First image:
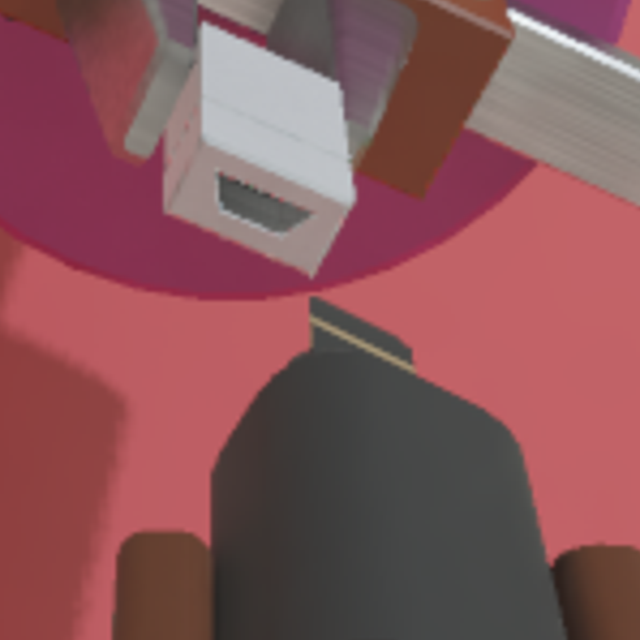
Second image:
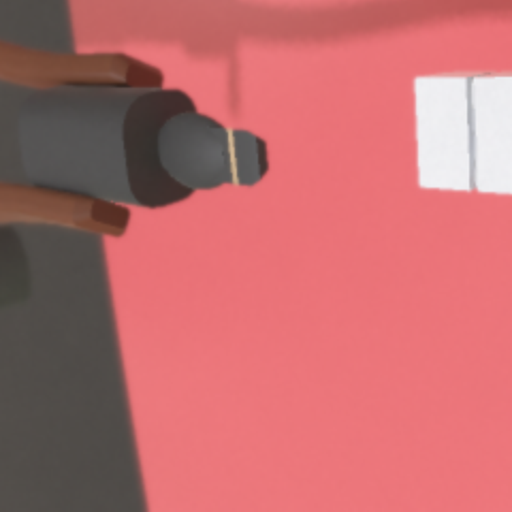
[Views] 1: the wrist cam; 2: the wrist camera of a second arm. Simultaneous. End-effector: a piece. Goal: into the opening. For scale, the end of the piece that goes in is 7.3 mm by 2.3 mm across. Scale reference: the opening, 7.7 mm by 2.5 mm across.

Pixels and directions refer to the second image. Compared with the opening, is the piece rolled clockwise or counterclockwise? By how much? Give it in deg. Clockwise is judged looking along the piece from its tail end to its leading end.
Clockwise, 4 deg
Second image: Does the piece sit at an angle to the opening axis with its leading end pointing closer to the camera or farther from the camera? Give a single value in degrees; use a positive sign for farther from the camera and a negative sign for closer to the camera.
0
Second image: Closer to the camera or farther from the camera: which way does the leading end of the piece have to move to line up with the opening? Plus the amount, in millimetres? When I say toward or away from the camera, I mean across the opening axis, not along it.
Farther, 3.3 mm
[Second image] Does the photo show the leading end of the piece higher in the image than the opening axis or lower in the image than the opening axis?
Lower
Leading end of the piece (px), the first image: [349, 327]
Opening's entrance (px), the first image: [258, 208]
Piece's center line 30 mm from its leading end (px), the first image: [380, 600]
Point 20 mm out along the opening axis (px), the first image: [263, 338]
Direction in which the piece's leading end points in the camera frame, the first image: [0.01, -0.55, 0.83]
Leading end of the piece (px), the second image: [262, 157]
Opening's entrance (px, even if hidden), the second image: [431, 128]
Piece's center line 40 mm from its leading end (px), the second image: [75, 139]
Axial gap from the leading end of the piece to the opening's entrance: 22.6 mm
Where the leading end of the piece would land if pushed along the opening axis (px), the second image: [412, 168]
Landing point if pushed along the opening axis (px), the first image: [333, 180]
